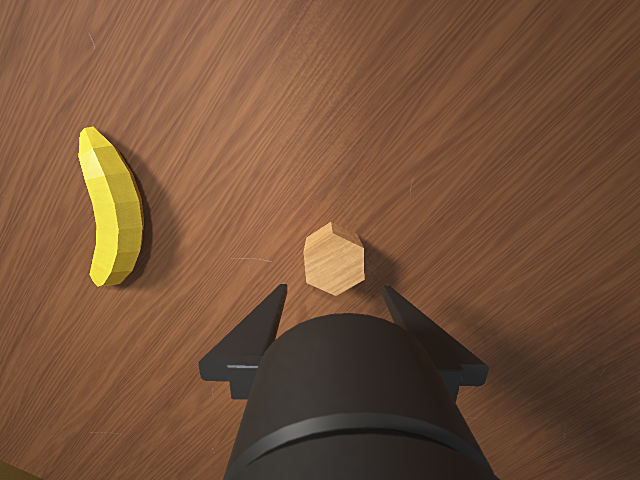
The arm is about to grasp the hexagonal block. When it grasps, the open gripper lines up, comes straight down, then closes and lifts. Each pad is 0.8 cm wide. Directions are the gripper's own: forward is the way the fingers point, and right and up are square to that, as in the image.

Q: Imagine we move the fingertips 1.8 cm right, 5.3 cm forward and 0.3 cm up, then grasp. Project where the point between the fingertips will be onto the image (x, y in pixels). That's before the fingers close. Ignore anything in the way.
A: [352, 256]

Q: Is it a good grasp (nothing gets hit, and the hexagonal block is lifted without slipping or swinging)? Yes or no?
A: No

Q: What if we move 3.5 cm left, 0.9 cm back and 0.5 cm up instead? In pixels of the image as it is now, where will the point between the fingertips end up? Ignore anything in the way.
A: [280, 288]

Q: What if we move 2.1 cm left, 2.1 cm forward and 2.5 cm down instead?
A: [304, 303]

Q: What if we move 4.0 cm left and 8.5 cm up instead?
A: [269, 152]
